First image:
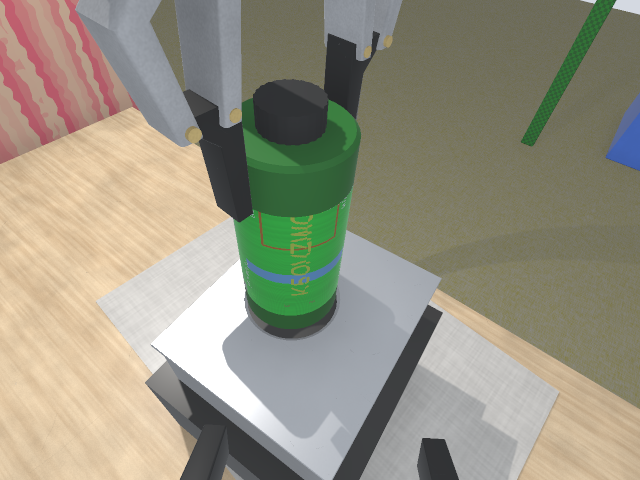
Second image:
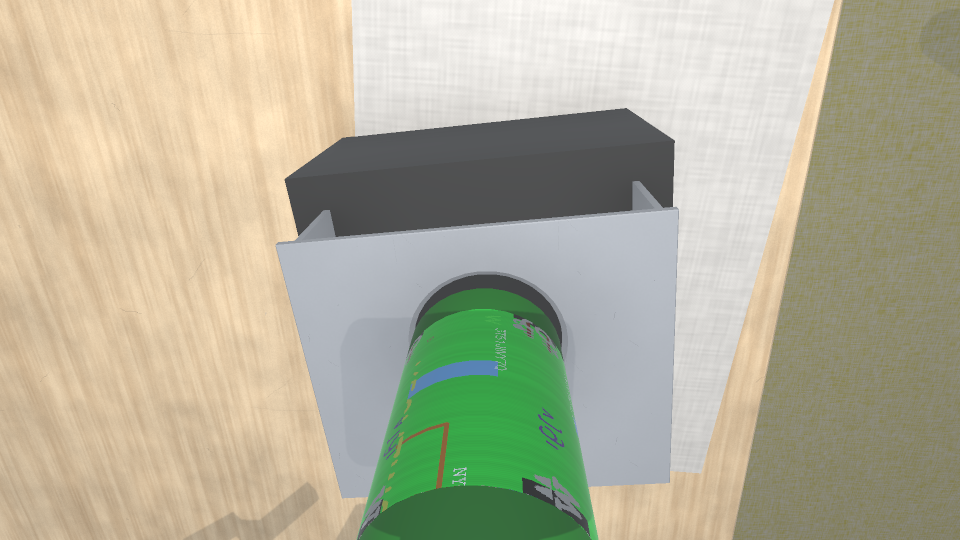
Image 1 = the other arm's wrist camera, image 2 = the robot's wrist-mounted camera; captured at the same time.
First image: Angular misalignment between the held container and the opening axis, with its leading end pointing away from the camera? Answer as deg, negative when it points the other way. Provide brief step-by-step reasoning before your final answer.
Leading end at (291, 290)
50 mm back along its center line: (291, 239)
If it were straight, that would be at (291, 239)
The difference has a component of 0.3 px further from the camera
At about 1.38 px/mm, that's 0.3 / 1.38 = 0.2 mm
Its rear end leans asin(0.2 / 50) = 0° that way
Answer: 0
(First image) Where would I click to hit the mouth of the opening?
(292, 295)
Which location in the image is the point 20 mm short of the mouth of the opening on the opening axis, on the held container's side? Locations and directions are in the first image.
(292, 278)
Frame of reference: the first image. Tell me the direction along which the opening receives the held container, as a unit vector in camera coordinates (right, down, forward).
[-0.05, 0.66, 0.75]
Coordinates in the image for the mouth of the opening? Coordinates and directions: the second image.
(487, 344)
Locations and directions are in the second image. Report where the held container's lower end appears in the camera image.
(485, 353)
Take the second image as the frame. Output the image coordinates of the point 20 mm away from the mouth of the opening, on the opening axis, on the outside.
(486, 372)
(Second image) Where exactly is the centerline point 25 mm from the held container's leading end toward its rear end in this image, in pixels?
(483, 392)
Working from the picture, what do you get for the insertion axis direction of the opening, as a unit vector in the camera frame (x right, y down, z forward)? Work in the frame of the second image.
[0.05, -0.39, 0.92]
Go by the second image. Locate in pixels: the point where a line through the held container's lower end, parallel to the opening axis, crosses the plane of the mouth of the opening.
(485, 343)
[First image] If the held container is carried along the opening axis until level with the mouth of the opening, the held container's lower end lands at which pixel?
(291, 296)
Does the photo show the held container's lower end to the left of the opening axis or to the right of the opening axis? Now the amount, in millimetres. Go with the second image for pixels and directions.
Left, 0.7 mm
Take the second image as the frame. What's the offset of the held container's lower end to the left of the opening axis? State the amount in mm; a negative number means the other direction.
0.7
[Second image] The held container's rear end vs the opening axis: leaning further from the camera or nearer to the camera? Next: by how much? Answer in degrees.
0°
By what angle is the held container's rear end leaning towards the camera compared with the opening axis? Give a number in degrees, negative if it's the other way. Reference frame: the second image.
0
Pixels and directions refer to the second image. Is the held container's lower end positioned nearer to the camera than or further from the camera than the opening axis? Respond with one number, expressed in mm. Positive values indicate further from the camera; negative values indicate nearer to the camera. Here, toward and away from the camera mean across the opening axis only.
-0.2
